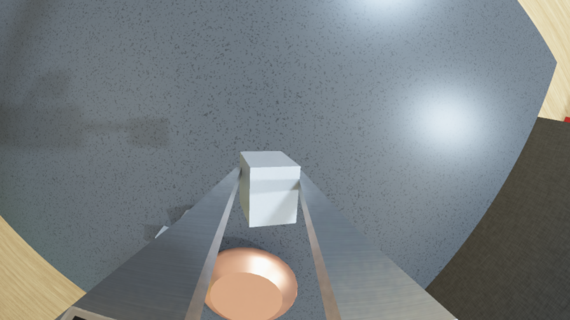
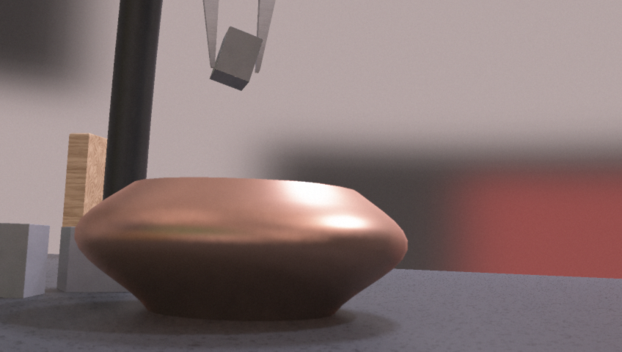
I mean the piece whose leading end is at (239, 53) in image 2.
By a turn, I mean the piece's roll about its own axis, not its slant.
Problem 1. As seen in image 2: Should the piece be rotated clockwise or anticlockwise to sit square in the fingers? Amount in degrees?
Anticlockwise, 15.2 degrees

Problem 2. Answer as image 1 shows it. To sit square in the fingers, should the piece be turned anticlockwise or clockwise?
Clockwise
